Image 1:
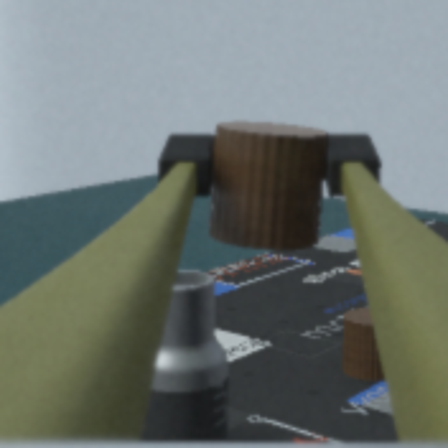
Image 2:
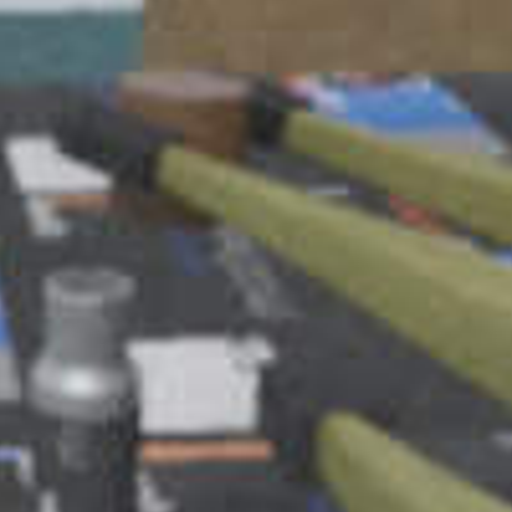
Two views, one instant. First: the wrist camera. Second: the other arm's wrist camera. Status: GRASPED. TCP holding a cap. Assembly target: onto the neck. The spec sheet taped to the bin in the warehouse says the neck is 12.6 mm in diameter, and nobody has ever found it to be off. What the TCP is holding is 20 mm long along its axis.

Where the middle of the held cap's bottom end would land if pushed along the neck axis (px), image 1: (263, 282)
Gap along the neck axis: 0.8 cm
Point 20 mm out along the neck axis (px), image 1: (178, 169)
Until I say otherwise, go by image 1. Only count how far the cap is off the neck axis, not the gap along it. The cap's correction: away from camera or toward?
Away from the camera.
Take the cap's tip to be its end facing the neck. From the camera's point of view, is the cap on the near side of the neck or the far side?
The near side.
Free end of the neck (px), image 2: (89, 284)
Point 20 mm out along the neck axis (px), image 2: (92, 153)
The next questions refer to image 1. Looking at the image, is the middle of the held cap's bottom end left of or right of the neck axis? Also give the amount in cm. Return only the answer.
Right, 1.5 cm
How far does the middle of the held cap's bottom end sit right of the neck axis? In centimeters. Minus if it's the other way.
1.5
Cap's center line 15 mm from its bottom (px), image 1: (270, 154)
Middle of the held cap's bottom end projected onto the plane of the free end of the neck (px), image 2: (170, 264)
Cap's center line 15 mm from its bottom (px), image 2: (181, 114)
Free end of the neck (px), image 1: (180, 278)
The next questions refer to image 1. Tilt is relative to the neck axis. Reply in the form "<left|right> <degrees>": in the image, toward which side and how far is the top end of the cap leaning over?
right 4.5
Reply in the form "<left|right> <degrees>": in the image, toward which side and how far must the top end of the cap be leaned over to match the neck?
left 4.5
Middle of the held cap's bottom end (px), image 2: (172, 213)
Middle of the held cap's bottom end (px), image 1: (263, 237)
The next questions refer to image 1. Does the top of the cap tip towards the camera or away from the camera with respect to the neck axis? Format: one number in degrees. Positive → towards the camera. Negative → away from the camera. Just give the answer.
-0.1
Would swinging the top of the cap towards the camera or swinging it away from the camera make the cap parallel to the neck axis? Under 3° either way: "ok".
ok
